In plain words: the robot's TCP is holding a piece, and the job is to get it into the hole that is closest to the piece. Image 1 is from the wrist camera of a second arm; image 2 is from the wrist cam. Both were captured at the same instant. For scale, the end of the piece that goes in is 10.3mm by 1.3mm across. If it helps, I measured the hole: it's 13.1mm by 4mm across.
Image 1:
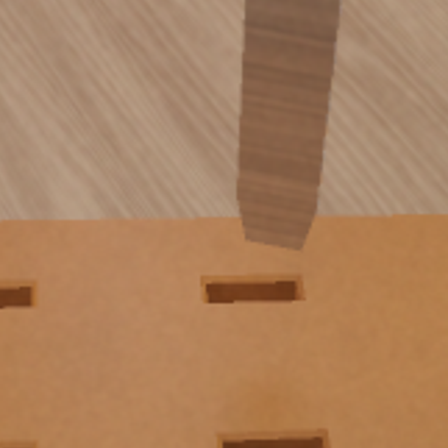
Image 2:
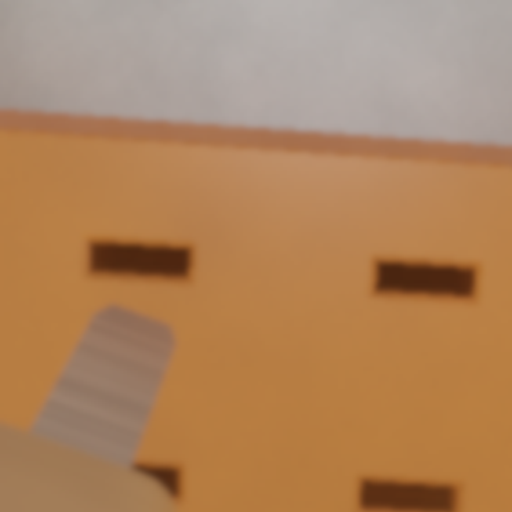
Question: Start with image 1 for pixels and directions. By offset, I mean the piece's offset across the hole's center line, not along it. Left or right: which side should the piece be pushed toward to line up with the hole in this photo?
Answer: left
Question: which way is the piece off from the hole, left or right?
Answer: right
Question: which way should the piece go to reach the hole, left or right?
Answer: left
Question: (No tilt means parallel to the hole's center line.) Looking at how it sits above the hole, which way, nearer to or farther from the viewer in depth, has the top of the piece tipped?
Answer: Toward the viewer
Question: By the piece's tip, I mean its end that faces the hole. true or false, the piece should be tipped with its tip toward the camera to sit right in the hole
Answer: true
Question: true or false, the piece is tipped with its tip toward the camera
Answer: false
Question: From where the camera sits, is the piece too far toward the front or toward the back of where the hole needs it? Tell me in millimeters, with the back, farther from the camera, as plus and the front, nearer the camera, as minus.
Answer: -5.0 mm
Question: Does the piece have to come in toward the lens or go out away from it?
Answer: out
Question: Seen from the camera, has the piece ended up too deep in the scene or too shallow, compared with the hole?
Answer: Too shallow
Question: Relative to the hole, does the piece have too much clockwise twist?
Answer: Yes.
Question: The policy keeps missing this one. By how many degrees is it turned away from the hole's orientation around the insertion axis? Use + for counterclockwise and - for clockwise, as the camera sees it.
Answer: -16.9°
